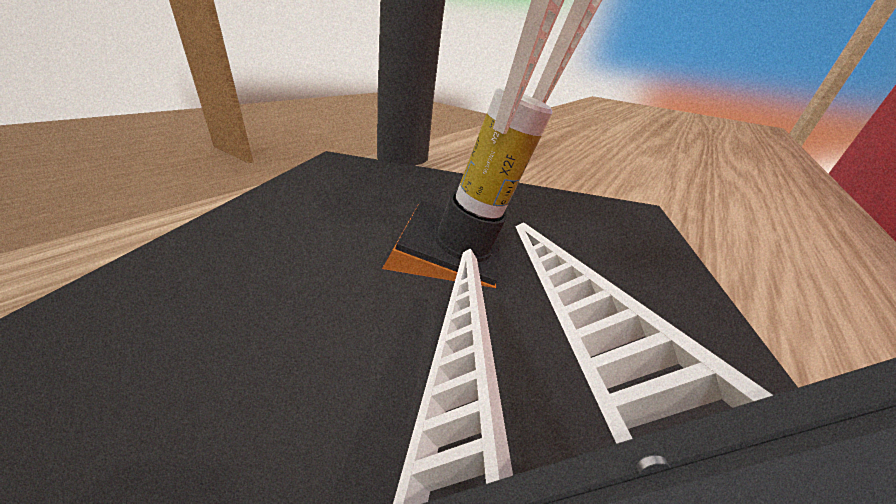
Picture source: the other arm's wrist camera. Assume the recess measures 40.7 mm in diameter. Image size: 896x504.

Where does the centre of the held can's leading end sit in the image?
(478, 205)
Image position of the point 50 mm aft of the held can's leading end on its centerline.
(506, 141)
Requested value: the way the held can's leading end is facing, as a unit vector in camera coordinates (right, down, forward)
[-0.31, 0.77, 0.56]
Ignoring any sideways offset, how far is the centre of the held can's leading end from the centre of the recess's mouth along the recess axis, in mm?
0.1 mm
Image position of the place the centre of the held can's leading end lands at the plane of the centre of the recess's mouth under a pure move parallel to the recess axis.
(478, 205)
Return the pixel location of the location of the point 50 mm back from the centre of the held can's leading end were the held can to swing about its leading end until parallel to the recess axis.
(506, 141)
